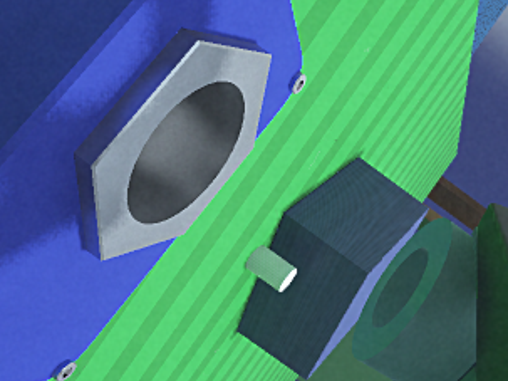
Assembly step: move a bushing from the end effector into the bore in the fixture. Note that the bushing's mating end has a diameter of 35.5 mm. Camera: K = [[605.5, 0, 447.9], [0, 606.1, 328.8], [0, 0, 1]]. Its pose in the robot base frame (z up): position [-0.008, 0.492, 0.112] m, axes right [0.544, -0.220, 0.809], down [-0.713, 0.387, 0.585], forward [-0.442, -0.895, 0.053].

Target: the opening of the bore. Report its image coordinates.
(190,155)

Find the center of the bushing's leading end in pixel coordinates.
(399,287)

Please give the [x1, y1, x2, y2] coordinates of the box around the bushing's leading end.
[352, 217, 452, 360]

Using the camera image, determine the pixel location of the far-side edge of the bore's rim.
(218,174)

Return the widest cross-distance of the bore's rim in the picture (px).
167 px

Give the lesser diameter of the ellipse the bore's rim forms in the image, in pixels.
78 px

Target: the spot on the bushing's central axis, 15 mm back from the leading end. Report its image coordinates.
(453,322)

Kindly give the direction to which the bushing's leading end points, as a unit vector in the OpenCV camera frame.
[-0.77, -0.50, -0.39]

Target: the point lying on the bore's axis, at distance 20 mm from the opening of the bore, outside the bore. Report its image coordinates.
(267,211)

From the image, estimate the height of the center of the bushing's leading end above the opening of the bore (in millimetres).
52.8 mm

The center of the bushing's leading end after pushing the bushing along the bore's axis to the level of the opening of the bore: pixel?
(193,138)

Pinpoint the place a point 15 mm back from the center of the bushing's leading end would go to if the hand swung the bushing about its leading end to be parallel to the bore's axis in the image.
(456,328)

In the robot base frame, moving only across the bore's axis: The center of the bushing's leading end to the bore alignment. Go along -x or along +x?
-x

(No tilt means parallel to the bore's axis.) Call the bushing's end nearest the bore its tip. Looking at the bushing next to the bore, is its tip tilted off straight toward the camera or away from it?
Its tip is tilted off toward the camera.

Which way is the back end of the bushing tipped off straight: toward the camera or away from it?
The back end is tipped away from the camera.

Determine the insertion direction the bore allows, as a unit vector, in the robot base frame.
[0.00, 0.00, -1.00]

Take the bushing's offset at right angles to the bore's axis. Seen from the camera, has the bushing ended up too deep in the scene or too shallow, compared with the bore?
Too shallow

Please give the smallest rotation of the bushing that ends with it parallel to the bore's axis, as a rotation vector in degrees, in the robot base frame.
[-19, 6, 0]

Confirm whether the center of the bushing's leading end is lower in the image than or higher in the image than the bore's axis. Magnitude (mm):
Higher, 3.3 mm
